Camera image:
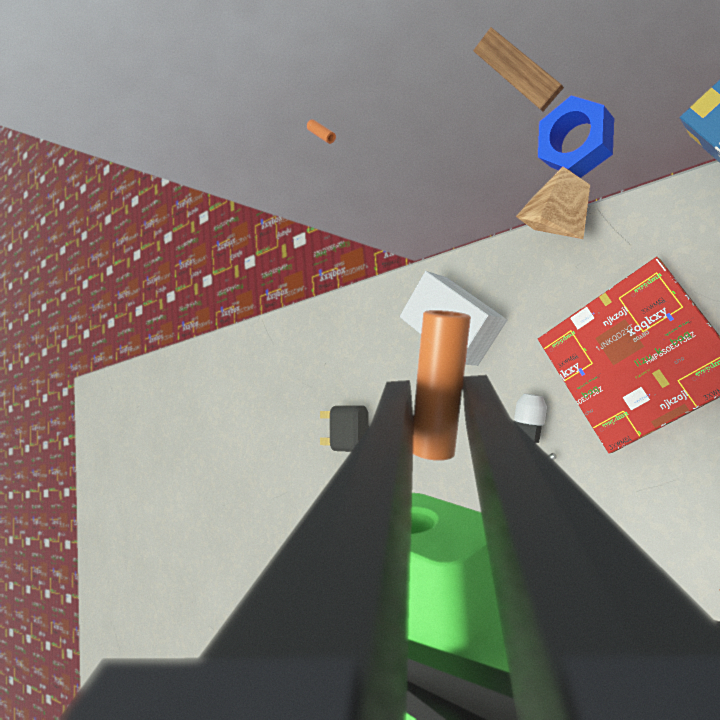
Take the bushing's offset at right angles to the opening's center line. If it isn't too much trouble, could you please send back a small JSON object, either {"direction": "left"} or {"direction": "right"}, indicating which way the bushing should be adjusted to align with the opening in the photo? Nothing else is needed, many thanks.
{"direction": "left"}
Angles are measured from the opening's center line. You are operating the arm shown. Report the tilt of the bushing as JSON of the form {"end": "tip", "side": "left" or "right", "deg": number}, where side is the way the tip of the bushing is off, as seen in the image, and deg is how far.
{"end": "tip", "side": "left", "deg": 10}
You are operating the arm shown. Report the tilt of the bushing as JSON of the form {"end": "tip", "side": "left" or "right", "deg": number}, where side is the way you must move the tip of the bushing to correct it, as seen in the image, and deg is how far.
{"end": "tip", "side": "right", "deg": 10}
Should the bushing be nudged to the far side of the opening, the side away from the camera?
No
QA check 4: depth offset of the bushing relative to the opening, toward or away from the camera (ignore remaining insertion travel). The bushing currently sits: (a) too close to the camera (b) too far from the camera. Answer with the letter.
b
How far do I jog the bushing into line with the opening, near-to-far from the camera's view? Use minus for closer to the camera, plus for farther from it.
-7.4 mm
